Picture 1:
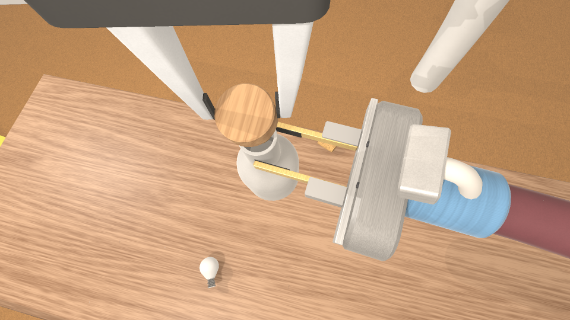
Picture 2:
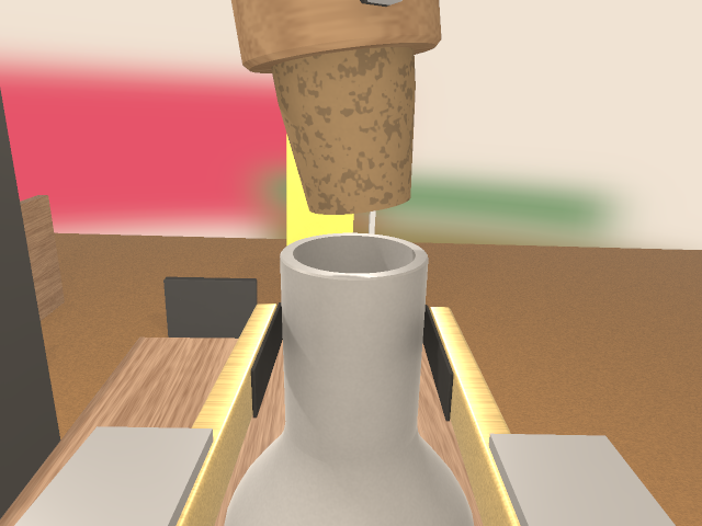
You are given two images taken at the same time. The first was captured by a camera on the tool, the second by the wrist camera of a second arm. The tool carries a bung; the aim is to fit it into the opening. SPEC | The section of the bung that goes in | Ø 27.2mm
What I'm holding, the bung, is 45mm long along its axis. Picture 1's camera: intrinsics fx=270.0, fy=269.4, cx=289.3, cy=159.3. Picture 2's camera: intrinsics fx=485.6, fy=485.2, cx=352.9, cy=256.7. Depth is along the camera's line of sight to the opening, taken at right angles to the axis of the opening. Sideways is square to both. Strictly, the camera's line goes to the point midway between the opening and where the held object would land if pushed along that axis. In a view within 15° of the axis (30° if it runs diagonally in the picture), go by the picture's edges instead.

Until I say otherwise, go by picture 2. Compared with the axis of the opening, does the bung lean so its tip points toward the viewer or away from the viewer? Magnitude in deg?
1° toward
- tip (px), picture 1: [259, 130]

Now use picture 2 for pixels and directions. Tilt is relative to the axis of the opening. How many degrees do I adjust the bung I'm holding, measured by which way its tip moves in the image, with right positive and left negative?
-8°

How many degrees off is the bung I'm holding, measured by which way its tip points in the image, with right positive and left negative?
8°
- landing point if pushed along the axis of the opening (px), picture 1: [261, 136]
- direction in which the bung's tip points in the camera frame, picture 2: [0.12, 0.95, 0.29]
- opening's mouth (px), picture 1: [257, 136]
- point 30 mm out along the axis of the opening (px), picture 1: [250, 121]
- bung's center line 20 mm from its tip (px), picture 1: [253, 123]
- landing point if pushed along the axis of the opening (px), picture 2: [358, 256]
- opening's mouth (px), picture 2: [354, 252]
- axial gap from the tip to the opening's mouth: 12.0 mm
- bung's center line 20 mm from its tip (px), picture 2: [347, 104]
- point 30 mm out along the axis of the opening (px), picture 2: [356, 113]

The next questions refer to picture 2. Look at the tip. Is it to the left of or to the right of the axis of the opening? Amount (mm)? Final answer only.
1.0 mm right

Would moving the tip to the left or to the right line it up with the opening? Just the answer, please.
left
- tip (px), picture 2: [359, 202]

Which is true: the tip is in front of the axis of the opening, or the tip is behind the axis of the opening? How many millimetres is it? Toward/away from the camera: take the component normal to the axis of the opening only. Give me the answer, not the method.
3.1 mm in front

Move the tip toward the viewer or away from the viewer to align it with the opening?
away

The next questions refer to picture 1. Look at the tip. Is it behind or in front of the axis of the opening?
in front

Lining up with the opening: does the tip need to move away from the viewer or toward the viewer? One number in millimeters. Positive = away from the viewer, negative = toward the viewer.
1.2
